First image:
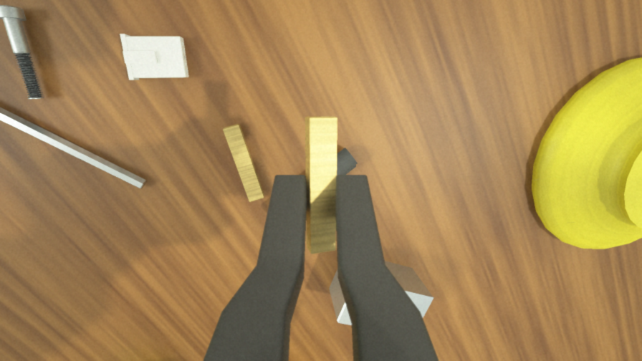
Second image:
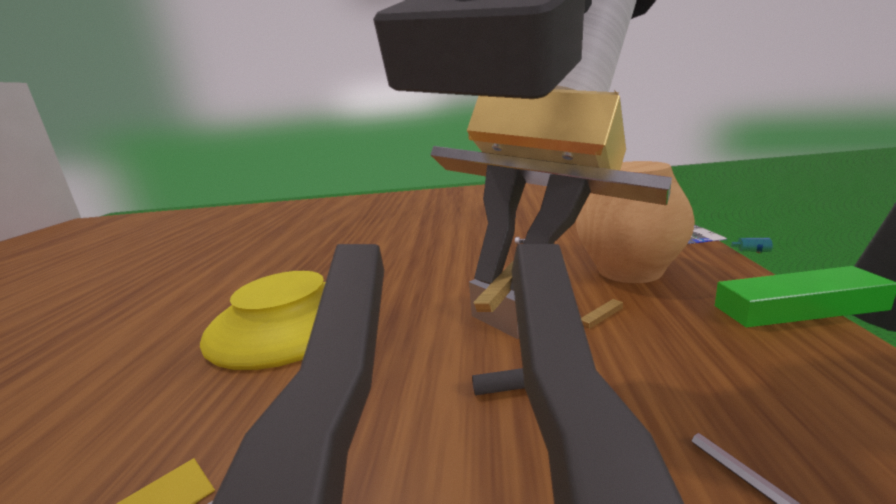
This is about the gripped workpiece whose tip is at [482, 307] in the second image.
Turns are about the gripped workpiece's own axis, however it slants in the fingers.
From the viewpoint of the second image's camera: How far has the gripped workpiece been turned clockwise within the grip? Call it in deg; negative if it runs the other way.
-19
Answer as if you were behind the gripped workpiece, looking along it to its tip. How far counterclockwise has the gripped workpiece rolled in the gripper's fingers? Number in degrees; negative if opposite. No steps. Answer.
-19
